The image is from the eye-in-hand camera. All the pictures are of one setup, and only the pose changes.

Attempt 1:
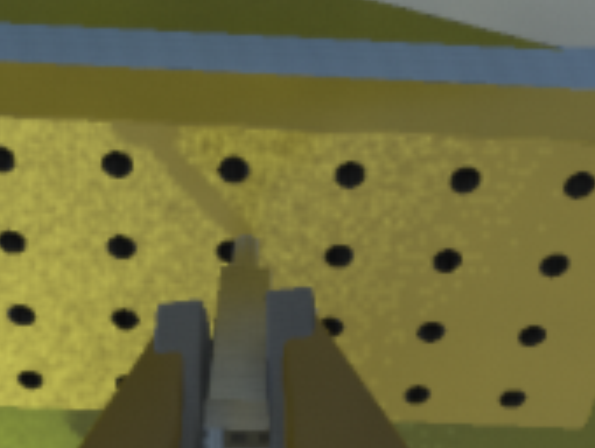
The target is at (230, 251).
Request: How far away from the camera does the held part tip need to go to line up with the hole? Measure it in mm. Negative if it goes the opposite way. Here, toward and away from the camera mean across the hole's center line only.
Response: 3
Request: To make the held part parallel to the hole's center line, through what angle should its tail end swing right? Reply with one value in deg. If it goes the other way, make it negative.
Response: 1.1
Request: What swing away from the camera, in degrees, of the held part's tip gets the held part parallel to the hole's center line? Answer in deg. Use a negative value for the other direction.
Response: -11.6
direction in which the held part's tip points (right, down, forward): [0.02, -0.46, 0.89]

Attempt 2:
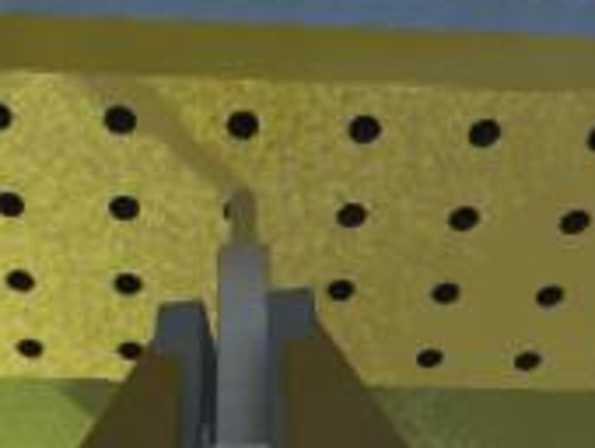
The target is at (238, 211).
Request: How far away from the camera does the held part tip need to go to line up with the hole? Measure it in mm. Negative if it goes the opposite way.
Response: 3
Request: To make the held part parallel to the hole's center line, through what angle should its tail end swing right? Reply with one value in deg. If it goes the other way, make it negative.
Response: 0.3
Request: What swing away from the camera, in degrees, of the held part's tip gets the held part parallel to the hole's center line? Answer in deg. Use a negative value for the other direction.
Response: 5.3
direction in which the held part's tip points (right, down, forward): [-0.01, -0.72, 0.69]

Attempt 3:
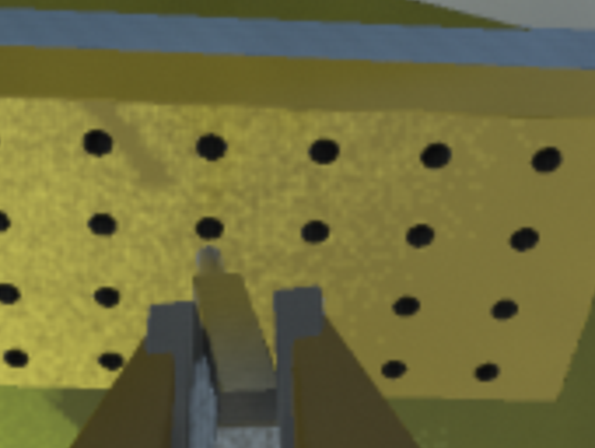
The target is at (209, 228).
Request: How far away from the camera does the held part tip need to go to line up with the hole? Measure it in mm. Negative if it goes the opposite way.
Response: 0
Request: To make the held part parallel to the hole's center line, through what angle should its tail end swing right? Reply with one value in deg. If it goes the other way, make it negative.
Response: -7.2
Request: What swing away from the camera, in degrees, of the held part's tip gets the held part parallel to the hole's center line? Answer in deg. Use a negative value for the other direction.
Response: -15.8
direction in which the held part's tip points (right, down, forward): [-0.15, -0.40, 0.91]

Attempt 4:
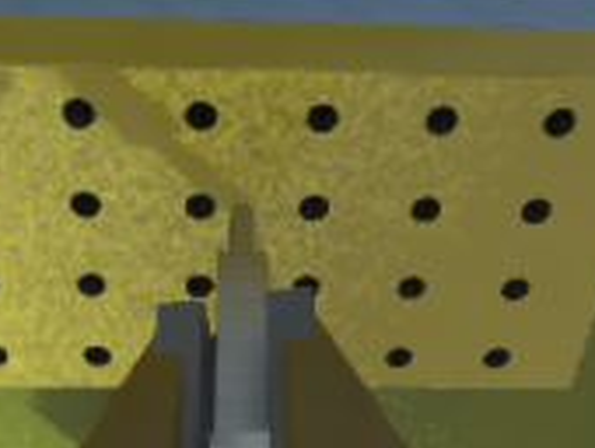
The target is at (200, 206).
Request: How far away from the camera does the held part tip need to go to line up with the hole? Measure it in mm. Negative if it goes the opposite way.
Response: -1
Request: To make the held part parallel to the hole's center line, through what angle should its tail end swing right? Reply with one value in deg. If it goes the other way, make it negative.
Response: 1.6
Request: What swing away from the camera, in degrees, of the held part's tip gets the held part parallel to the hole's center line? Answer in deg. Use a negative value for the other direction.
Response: 2.6
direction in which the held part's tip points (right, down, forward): [-0.01, -0.65, 0.76]

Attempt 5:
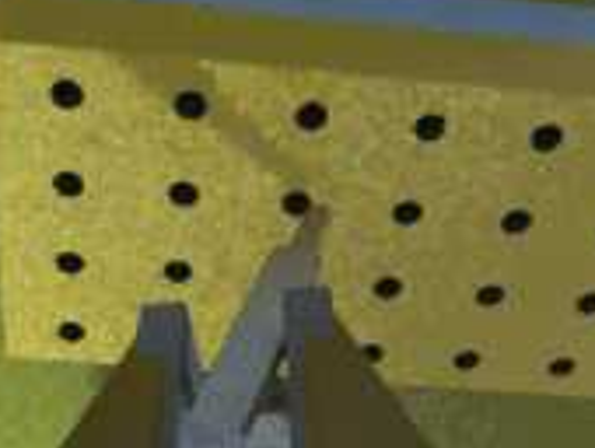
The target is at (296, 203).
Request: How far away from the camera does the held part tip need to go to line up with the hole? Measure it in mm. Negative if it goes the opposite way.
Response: 0
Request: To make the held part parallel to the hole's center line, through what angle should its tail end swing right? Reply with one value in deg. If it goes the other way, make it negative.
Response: 19.5
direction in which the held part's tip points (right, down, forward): [0.32, -0.63, 0.71]

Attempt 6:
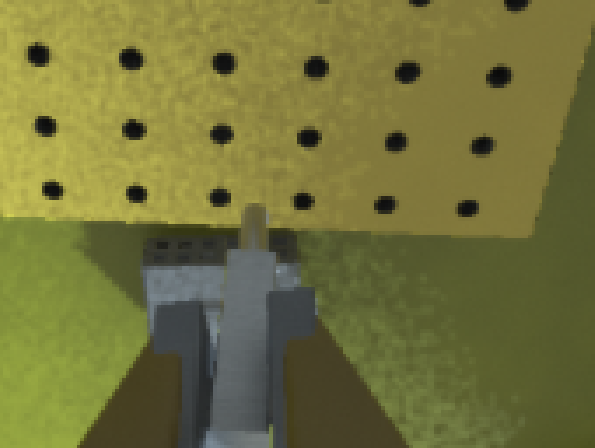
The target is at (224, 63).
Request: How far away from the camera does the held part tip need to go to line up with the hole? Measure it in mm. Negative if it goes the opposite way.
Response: -2
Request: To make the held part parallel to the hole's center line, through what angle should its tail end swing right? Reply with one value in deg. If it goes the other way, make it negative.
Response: 2.4
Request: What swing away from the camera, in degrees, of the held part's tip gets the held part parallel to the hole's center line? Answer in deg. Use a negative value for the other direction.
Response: -0.2
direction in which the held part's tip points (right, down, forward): [0.05, -0.64, 0.77]
